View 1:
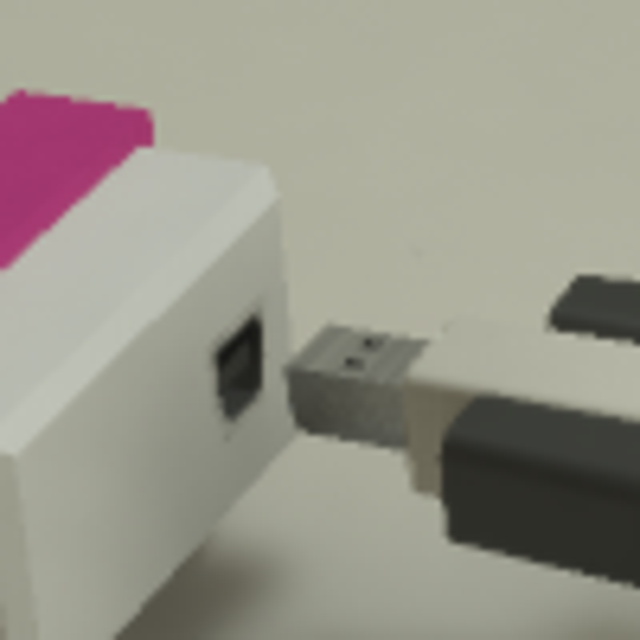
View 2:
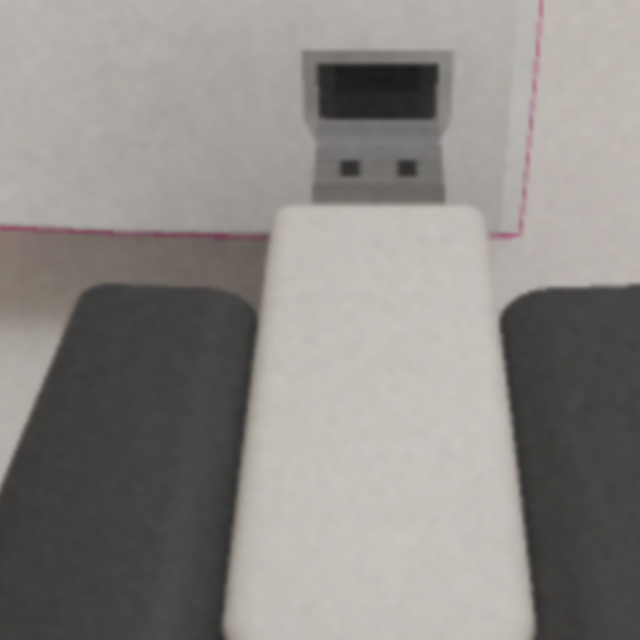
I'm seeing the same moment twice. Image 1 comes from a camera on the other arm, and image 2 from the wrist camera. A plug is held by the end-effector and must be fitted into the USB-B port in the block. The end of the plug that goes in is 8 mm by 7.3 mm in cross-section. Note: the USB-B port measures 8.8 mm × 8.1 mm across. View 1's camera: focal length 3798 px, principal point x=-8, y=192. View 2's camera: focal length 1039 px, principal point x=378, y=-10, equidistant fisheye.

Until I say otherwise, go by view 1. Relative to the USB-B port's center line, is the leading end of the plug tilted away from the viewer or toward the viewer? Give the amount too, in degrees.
0°
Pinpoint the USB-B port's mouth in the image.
x=240, y=369
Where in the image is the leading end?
x=307, y=380
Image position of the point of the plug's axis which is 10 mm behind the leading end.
x=411, y=399
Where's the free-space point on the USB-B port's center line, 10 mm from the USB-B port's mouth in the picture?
x=342, y=387
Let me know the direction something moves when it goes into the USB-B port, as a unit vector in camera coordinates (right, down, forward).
[-0.86, -0.14, 0.50]
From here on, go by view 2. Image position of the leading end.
x=378, y=161
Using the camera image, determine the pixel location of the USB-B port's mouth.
x=377, y=109
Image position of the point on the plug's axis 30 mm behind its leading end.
x=378, y=534
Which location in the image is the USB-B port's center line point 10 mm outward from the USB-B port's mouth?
x=378, y=192
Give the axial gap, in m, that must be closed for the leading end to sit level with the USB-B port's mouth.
0.0066 m
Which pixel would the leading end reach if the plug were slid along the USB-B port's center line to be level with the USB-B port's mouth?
x=378, y=108
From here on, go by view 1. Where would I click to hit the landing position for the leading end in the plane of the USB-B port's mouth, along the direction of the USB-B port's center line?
x=240, y=368
